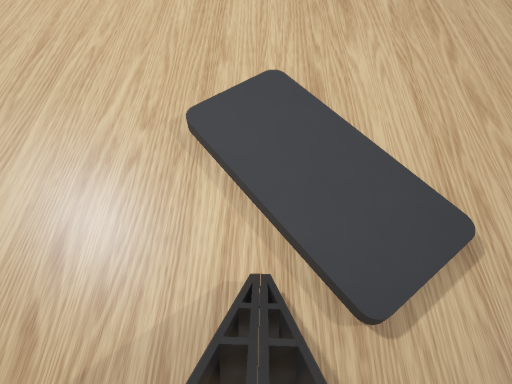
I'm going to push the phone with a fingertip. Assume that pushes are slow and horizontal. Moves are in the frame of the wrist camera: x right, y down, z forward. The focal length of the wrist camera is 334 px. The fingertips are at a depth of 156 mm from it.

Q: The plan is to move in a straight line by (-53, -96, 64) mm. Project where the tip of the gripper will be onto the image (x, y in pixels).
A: (179, 111)

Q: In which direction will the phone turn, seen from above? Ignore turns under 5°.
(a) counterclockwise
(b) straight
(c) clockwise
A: b

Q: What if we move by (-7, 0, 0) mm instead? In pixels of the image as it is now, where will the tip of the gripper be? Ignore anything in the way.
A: (245, 283)
